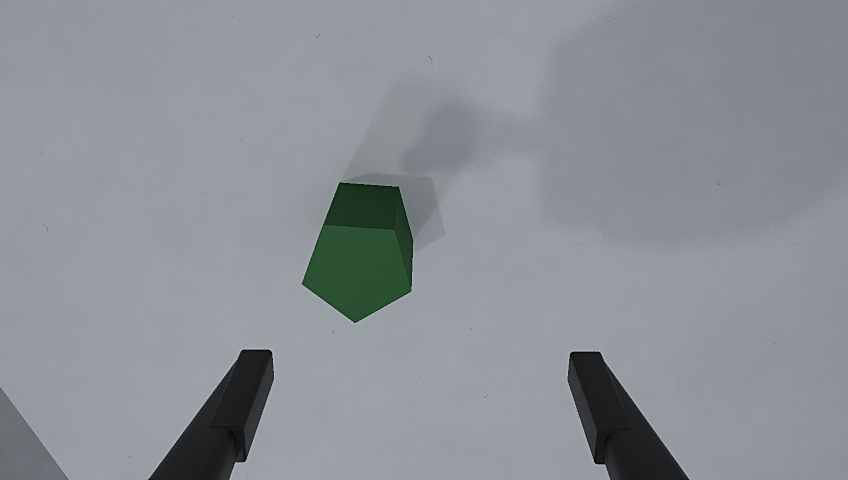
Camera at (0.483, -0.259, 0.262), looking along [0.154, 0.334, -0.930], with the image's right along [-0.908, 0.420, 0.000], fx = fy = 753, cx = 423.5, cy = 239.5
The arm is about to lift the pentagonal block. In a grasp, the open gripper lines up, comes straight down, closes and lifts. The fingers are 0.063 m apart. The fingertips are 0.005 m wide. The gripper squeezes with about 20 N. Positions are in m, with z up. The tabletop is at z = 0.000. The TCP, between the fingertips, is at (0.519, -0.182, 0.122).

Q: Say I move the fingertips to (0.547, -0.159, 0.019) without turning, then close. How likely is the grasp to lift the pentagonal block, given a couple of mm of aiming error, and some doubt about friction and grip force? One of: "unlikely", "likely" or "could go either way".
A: unlikely

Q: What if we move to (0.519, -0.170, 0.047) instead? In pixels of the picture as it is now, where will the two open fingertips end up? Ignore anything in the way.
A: (337, 270) and (539, 271)

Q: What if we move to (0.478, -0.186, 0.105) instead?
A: (438, 246) and (718, 248)

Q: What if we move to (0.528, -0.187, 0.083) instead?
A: (260, 285) and (502, 286)

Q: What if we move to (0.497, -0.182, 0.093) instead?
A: (372, 271) and (628, 272)

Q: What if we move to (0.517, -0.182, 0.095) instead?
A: (299, 305) and (555, 307)

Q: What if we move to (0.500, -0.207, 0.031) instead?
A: (342, 128) and (545, 129)

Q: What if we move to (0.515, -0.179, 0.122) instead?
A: (294, 372) and (587, 374)

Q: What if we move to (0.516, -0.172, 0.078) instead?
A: (330, 308) and (561, 310)
